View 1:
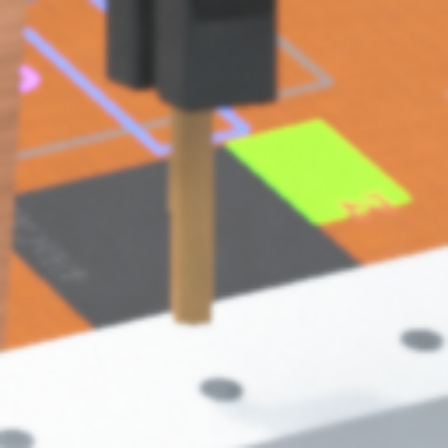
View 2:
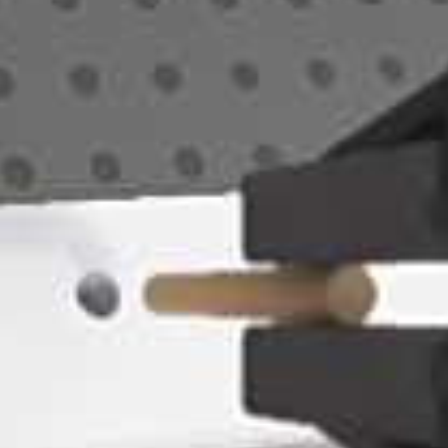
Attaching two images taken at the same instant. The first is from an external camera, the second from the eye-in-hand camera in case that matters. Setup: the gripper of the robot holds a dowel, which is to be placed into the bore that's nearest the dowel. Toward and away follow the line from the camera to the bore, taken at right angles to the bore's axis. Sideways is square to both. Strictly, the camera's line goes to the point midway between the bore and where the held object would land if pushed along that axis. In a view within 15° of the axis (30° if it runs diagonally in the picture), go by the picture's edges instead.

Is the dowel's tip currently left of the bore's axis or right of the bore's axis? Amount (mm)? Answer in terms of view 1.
Left, 3 mm
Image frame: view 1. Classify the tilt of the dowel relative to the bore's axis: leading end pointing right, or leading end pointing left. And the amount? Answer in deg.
Right, 5.1 deg
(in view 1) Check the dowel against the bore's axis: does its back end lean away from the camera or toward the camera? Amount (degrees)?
Away, 17.7 deg
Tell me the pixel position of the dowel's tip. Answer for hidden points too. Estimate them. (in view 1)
(192, 322)
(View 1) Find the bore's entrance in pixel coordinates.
(221, 389)
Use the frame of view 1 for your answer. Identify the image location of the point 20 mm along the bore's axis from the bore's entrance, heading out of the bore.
(236, 211)
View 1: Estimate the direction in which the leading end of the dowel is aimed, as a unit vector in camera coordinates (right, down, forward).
[0.02, 0.98, 0.20]
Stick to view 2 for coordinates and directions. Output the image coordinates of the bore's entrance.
(98, 295)
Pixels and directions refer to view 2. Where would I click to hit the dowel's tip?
(162, 294)
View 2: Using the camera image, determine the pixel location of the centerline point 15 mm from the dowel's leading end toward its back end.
(247, 294)
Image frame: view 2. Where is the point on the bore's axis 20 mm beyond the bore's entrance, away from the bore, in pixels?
(208, 220)
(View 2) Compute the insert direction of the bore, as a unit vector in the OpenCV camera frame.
[-0.31, 0.31, 0.90]
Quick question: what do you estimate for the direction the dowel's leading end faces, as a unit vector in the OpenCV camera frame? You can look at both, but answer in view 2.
[-0.26, 0.00, 0.97]
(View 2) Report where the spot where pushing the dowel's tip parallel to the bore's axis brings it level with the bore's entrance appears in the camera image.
(126, 316)
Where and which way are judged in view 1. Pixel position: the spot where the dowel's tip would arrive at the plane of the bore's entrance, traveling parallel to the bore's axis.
(187, 382)
